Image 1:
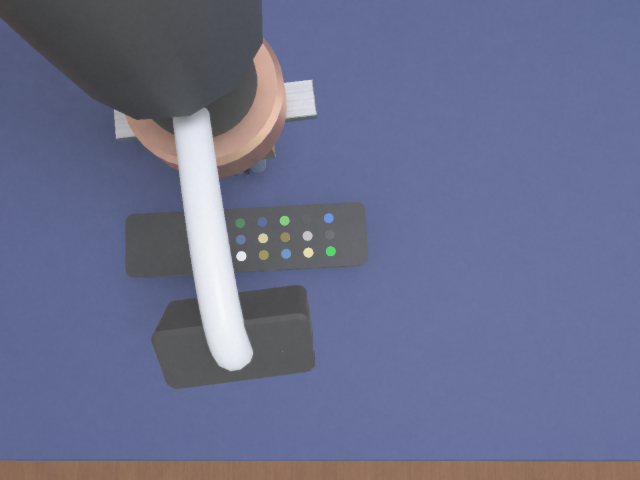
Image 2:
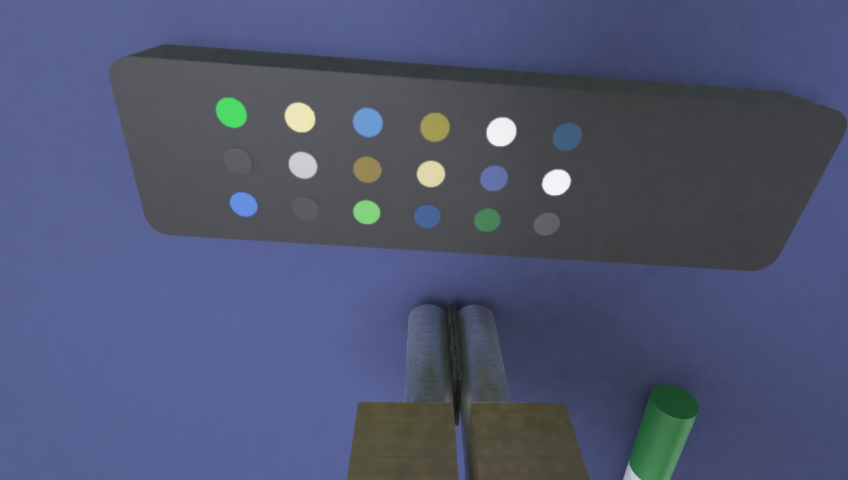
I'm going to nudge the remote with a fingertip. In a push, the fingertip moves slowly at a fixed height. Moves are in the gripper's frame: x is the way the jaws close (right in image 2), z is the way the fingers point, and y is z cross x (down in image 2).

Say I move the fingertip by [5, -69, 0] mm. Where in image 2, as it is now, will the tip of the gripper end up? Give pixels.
[476, 132]

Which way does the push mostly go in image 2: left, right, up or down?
up

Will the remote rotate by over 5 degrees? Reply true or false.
false
